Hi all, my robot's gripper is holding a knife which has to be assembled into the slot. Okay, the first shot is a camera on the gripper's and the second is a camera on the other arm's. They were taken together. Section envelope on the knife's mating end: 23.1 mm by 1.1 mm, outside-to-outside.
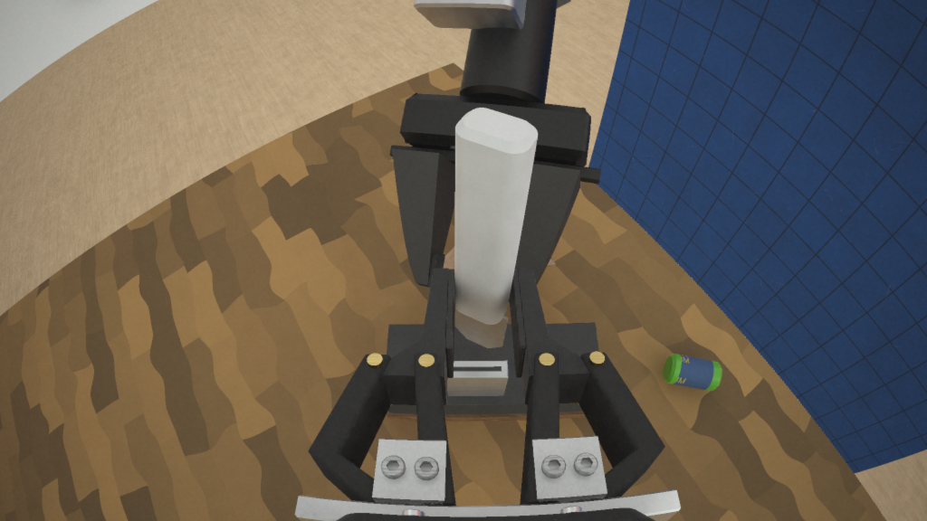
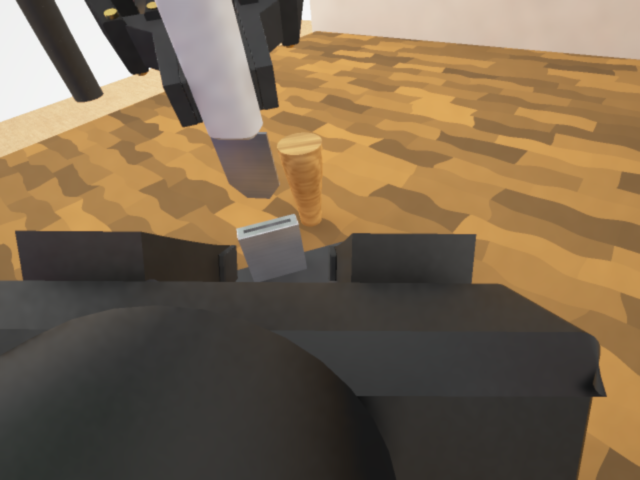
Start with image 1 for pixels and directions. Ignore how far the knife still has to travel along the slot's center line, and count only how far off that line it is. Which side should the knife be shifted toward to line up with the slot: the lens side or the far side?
the lens side
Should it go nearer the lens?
Yes
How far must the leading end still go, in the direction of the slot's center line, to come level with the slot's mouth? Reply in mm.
21.4 mm
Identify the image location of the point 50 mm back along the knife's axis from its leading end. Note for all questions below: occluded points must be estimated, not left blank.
(483, 282)
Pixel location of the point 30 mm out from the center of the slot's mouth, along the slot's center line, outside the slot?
(477, 346)
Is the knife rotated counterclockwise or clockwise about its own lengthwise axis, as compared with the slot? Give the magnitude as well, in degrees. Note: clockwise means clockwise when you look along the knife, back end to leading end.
Clockwise, 27 deg
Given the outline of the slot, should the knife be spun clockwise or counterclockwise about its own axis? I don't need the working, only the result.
Counterclockwise
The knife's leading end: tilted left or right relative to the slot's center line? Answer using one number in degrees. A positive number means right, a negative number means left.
-1
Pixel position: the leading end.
(477, 343)
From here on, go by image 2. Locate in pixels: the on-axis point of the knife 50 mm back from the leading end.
(221, 85)
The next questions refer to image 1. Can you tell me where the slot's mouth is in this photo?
(476, 369)
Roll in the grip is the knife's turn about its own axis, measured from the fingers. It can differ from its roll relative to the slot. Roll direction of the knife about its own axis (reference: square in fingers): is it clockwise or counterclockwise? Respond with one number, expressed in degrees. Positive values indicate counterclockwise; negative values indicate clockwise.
-27
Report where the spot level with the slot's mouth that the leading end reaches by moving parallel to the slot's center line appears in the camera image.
(476, 359)
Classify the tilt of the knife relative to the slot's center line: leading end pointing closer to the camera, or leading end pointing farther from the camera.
Closer
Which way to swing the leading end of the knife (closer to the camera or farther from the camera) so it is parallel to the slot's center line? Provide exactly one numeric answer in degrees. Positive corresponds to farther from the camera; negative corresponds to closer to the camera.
4
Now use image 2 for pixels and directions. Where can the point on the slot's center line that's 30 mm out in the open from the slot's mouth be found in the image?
(252, 175)
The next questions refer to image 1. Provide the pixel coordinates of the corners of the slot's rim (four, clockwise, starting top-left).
(451, 366), (501, 366), (501, 371), (451, 371)
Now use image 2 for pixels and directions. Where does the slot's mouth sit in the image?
(267, 225)
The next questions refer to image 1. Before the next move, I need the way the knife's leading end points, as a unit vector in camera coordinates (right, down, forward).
[-0.02, 0.59, 0.81]
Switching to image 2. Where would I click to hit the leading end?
(258, 198)
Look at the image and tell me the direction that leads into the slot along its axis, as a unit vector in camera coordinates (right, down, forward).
[0.10, 0.71, 0.70]
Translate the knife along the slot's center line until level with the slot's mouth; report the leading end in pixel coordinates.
(268, 232)
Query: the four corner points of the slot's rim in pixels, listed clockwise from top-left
(243, 230), (290, 218), (291, 221), (243, 233)
